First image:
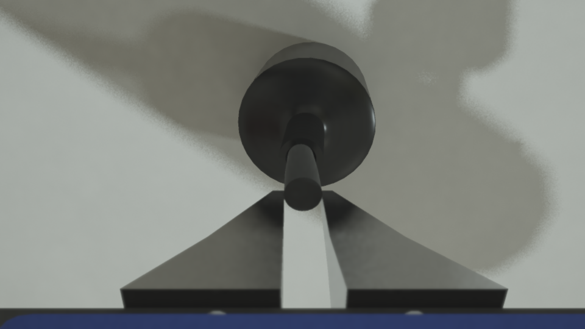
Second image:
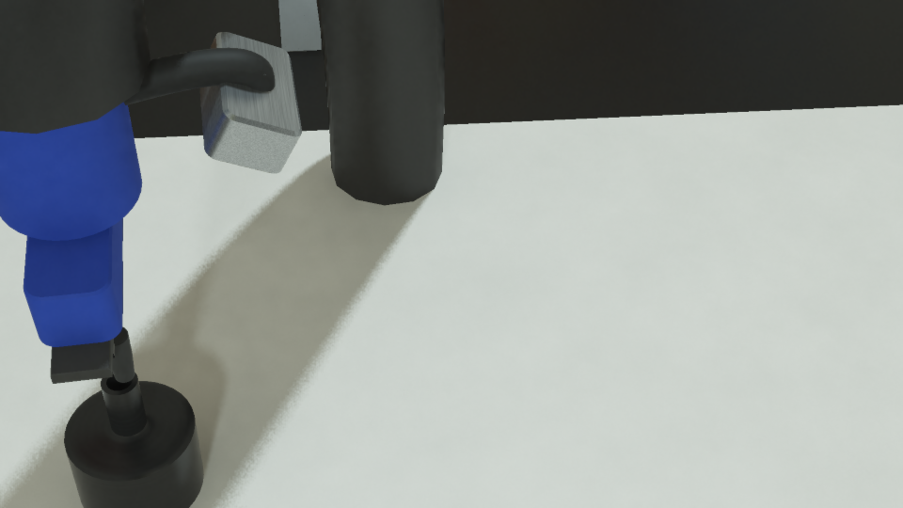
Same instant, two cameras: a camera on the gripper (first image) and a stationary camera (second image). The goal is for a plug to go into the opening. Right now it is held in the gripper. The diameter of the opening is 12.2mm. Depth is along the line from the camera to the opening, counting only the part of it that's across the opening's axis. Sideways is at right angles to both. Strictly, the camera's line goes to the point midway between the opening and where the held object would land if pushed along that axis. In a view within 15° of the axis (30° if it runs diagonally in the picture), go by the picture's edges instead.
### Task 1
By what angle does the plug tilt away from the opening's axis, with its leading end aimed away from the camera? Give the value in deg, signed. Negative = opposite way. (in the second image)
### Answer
5
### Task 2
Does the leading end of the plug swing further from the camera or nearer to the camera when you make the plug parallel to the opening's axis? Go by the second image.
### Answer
nearer
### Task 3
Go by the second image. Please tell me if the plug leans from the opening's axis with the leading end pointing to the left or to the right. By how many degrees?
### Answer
1 degree right
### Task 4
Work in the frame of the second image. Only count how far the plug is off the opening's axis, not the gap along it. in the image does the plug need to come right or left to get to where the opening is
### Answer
left
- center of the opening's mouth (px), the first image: [300, 158]
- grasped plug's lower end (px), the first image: [300, 155]
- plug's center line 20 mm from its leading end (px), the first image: [302, 179]
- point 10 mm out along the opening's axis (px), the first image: [299, 169]
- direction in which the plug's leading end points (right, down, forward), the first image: [0.00, -0.42, 0.91]
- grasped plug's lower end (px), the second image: [124, 374]
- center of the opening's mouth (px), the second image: [119, 381]
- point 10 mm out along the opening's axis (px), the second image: [116, 367]
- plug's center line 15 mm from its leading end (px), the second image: [120, 355]
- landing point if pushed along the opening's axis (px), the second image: [126, 380]
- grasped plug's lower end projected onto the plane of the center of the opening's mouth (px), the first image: [301, 151]
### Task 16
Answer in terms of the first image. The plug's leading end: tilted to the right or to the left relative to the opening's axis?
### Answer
left
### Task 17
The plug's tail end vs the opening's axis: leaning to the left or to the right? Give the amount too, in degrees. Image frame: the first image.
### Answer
5 degrees right
